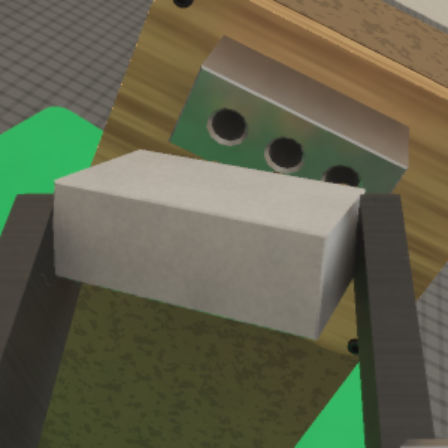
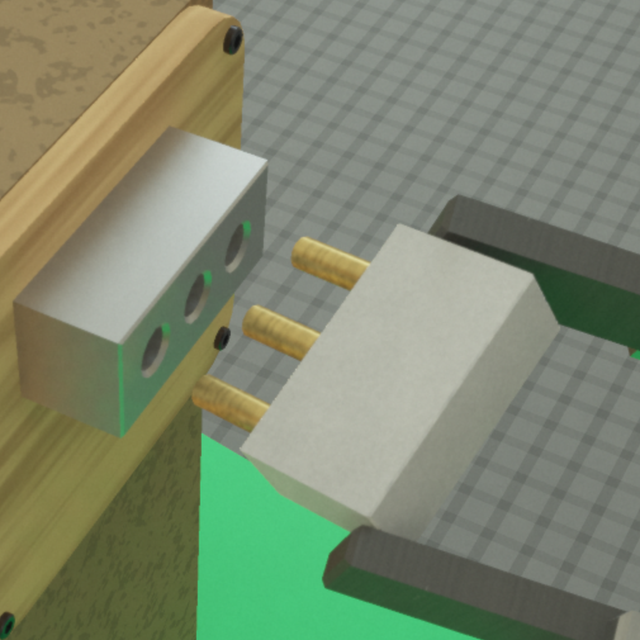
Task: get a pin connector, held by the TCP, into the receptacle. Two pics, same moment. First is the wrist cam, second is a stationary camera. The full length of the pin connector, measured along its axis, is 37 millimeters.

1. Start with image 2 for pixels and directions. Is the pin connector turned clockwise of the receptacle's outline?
No.
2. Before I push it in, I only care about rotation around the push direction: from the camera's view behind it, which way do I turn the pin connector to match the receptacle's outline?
Clockwise
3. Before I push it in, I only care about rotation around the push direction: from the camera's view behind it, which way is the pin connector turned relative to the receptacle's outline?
Counterclockwise
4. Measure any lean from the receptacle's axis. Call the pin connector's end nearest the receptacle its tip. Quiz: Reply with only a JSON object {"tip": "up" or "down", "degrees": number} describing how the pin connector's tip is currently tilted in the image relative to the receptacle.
{"tip": "up", "degrees": 2.8}
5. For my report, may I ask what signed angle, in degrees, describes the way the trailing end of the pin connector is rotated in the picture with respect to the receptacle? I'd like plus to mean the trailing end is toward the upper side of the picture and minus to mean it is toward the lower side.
-2.8°
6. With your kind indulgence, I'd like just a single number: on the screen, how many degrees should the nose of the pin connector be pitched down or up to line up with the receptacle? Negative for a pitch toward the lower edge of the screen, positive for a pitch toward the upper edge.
-2.8°
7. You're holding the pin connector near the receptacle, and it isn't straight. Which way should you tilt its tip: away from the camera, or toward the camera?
toward
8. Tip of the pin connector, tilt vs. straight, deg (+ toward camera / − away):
-20.1°
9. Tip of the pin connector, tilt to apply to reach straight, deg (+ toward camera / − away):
20.1°
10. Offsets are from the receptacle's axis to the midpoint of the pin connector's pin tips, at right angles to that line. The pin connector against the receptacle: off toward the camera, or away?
away
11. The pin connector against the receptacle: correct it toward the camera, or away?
toward the camera
